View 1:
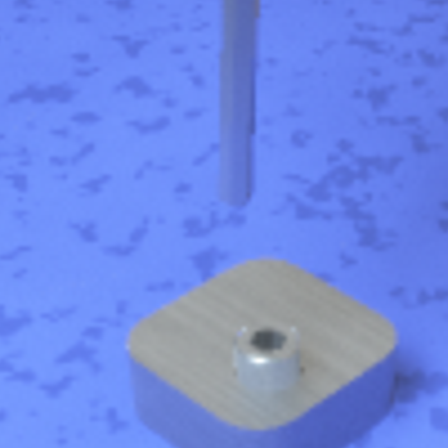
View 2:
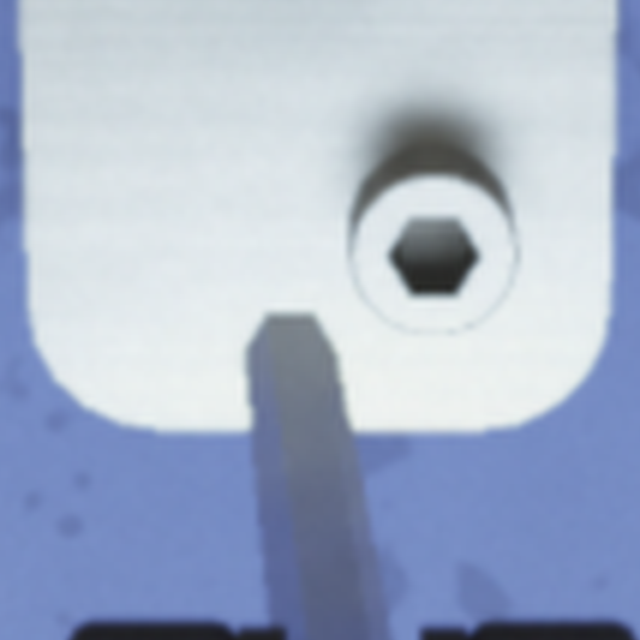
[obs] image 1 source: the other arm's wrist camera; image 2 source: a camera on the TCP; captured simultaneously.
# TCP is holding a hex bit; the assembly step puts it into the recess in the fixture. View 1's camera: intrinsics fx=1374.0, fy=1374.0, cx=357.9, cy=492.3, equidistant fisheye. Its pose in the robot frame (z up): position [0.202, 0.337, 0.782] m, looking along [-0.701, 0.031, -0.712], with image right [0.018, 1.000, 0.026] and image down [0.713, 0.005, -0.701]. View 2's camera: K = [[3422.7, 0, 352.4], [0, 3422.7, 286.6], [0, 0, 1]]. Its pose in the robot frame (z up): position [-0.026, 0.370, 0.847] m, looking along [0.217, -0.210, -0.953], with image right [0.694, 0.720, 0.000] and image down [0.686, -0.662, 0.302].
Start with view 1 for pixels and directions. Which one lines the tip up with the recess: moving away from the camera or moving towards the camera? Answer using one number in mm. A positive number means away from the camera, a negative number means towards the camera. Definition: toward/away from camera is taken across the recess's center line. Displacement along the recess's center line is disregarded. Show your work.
View 1: tip at (235, 198), recess at (268, 340)
View 2: tip at (289, 348), recess at (433, 256)
Let g be the gap along the axis, d the offset away from view 1's camera, and s the offset to the right in view 1
s ≈ -4.7 mm
In view 1 it looks 22.9 mm out along the axis: 0.78 g + 0.63 d + 0.01 s = 22.9
In view 2 it looks 4.6 mm out along the axis: 0.29 g - 0.7 d - 0.65 s = 4.6
Solving: g = 23.4 mm, d = 7.5 mm
Answer: -7.5

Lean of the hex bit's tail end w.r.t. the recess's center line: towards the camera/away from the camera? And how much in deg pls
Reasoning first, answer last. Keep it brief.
Tip at (235, 198)
30 mm back along its center line: (239, 34)
If it were straight, that would be at (229, 31)
The difference has a component of 3.7 px towards the camera
At about 2.95 px/mm, that's 3.7 / 2.95 = 1.3 mm
Its tail end leans asin(1.3 / 30) = 2° that way, so its tip points away from the camera
Answer: Towards, 2°

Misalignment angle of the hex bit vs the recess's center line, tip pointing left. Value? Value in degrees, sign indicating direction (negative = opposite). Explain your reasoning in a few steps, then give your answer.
Tip at (235, 198)
30 mm back along its center line: (239, 34)
If it were straight, that would be at (229, 31)
The difference has a component of 9.6 px right
At about 6.79 px/mm, that's 9.6 / 6.79 = 1.4 mm
Its tail end leans asin(1.4 / 30) = 3° that way, so its tip points left
Answer: +3
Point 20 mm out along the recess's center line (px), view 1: (266, 241)
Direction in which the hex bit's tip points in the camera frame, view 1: [-0.08, 0.67, 0.74]
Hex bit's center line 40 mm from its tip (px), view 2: (328, 619)
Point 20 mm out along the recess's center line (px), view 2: (441, 357)
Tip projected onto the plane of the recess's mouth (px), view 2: (296, 231)
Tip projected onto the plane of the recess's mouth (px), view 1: (239, 313)

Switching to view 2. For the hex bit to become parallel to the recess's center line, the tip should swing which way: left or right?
Right

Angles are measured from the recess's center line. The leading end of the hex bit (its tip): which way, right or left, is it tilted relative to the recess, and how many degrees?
Left, 4°
